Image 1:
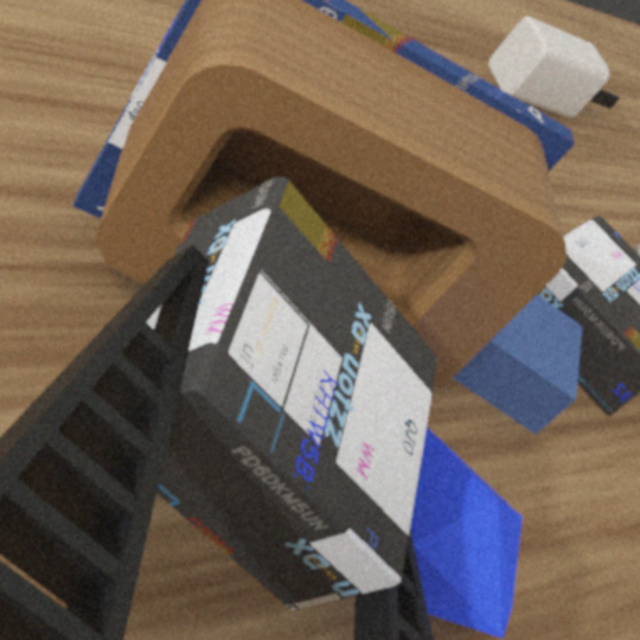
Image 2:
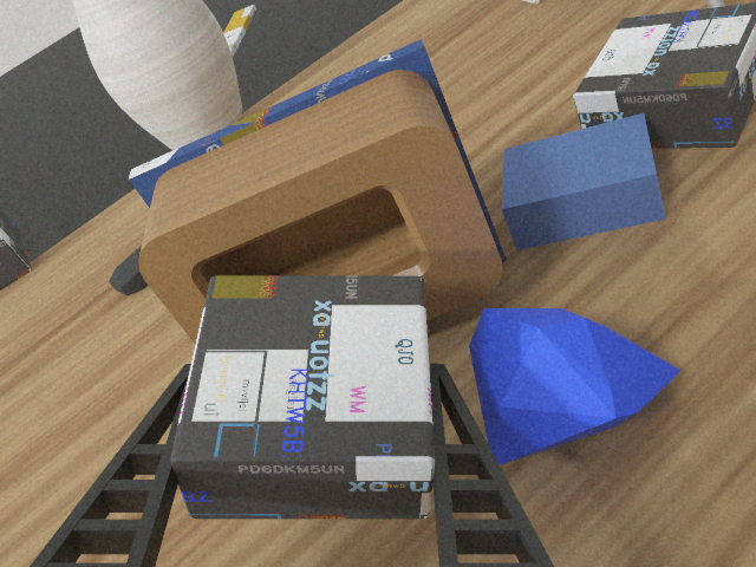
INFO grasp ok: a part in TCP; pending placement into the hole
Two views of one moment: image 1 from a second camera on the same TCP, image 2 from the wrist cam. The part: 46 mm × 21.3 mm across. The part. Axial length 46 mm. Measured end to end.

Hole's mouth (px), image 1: [325, 237]
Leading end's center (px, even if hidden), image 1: [317, 292]
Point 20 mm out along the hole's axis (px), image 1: [322, 315]
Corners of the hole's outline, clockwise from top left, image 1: [236, 132], [472, 249], [400, 327], [174, 226]
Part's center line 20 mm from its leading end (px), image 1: [291, 376]
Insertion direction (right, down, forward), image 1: [-0.01, -0.65, 0.76]
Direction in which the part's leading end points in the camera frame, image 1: [0.17, -0.63, 0.76]
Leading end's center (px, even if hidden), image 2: [319, 308]
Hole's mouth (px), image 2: [312, 269]
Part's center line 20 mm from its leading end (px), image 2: [314, 379]
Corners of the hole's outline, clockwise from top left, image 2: [195, 271], [388, 189], [425, 267], [245, 340]
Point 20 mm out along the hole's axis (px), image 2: [317, 323]
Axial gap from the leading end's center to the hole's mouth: 12.7 mm
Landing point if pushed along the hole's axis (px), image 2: [316, 274]
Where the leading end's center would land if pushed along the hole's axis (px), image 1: [320, 244]

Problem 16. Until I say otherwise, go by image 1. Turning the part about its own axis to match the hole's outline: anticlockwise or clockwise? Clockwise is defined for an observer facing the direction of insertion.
Anticlockwise

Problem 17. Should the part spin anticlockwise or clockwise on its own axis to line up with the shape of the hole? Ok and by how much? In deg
22° anticlockwise

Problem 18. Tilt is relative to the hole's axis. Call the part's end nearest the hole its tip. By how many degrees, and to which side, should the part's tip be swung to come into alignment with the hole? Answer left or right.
10 degrees, left

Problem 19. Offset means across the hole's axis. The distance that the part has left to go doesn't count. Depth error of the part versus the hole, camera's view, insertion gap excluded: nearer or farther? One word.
farther

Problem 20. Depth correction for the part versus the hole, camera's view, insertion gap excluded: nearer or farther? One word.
nearer
